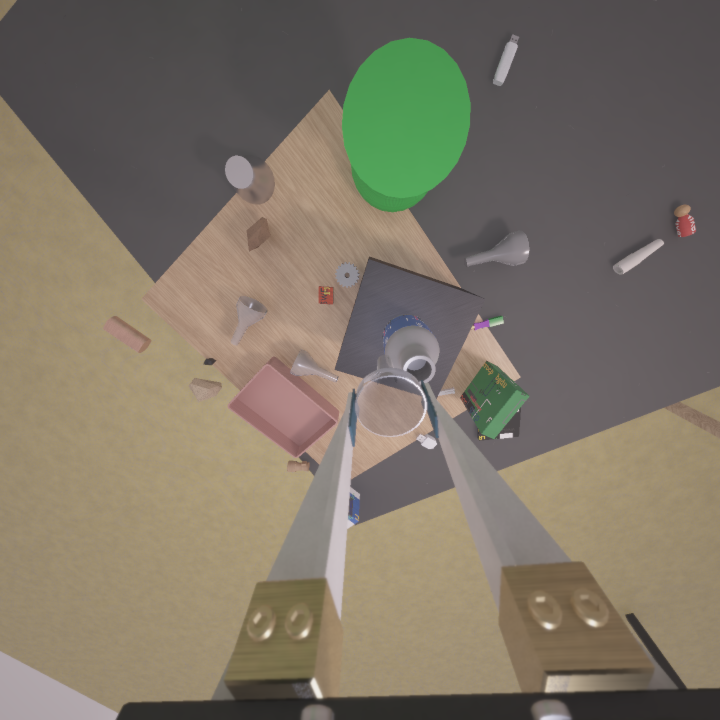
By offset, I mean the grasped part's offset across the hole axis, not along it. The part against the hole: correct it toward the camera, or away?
away

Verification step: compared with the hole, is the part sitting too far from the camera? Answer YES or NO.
NO

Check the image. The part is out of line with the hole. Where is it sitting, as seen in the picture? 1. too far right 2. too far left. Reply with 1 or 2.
2

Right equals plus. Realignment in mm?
24 mm

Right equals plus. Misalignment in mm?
-24 mm
